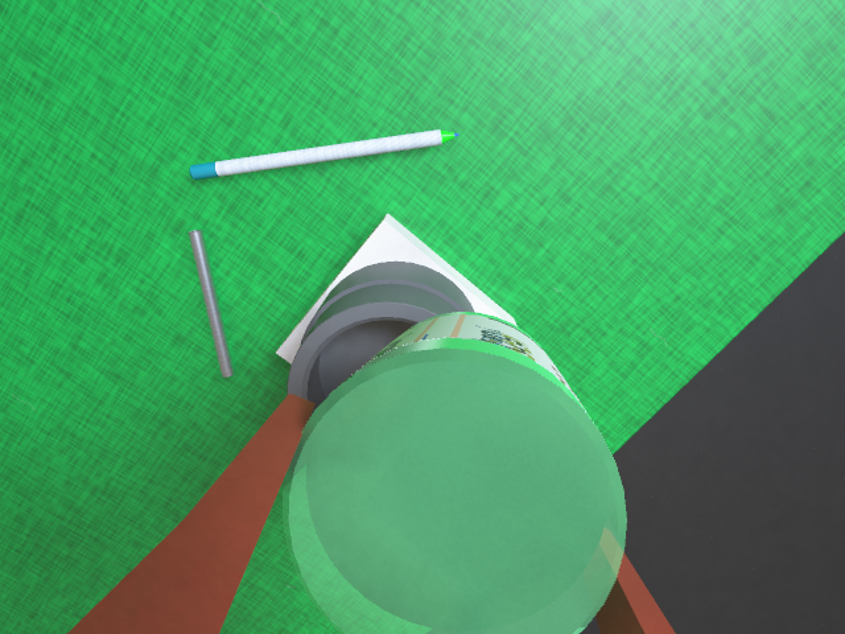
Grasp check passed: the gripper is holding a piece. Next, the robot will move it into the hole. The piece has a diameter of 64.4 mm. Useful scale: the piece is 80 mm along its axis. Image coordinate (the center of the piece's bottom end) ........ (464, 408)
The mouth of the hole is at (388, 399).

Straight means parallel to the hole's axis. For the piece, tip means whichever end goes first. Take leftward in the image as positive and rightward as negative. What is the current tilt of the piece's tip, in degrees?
-6°
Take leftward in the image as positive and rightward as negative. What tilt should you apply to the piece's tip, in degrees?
6°
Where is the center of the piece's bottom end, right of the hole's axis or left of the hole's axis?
right
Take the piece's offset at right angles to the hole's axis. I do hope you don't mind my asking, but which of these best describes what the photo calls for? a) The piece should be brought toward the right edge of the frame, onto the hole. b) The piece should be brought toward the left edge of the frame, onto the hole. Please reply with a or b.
b
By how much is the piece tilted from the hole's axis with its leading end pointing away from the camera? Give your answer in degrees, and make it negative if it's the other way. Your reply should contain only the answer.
13
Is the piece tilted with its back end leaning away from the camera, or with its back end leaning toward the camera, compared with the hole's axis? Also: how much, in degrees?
toward, 13 deg
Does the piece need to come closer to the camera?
No.
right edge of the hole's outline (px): (470, 401)
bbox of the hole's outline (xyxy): [306, 321, 470, 470]
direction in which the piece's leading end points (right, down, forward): [0.10, -0.09, 0.99]
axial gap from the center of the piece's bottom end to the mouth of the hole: 0.0429 m
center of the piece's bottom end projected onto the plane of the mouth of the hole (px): (458, 358)
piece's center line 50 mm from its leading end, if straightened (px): (477, 506)
